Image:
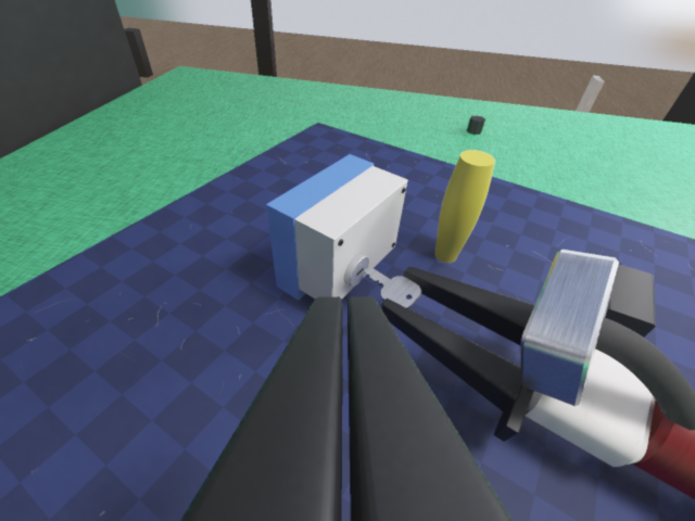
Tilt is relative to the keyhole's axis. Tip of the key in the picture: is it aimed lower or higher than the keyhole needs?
higher

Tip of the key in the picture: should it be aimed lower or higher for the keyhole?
lower

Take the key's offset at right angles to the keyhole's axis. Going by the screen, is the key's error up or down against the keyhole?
The error is up on the screen.

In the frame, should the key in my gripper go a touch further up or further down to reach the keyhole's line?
down

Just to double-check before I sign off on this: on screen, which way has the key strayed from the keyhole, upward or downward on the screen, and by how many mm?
Upward, 2.5 mm

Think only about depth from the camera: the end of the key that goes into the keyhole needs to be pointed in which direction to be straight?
Toward the camera

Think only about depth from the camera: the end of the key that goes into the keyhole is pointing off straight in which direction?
Away from the camera
